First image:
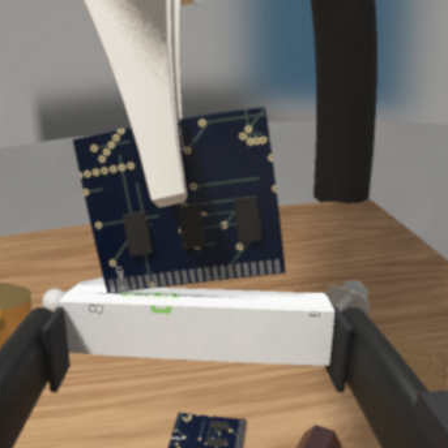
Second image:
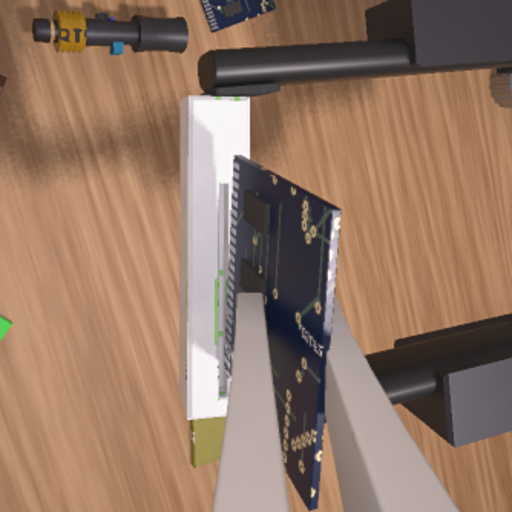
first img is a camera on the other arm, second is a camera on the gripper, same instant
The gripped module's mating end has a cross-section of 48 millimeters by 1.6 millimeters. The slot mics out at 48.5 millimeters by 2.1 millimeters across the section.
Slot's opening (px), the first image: (167,294)
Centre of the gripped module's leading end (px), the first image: (194,282)
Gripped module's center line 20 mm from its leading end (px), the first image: (181,208)
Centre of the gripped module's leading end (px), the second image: (231,262)
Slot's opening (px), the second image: (223,291)
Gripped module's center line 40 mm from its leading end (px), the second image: (317,358)
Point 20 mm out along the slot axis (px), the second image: (244,319)
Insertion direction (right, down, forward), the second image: [-0.22, -0.01, 0.98]
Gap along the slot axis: 4 mm
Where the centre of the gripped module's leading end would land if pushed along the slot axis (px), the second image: (228,258)
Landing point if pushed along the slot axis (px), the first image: (194,296)
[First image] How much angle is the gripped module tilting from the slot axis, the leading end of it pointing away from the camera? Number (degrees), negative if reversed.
6
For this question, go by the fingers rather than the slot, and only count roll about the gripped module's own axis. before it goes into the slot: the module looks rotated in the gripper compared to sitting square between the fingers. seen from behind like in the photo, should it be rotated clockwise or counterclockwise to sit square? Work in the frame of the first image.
counterclockwise
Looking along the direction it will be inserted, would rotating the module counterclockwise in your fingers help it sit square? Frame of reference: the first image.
Yes
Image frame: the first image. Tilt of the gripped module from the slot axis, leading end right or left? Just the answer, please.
Right
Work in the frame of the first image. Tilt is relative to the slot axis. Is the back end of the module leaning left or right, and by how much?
Left, 10°
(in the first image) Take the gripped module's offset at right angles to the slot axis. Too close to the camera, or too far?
Too close.
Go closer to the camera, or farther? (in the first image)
Farther.
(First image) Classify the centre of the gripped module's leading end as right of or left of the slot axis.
Right
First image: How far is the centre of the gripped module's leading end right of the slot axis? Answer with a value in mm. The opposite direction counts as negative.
7
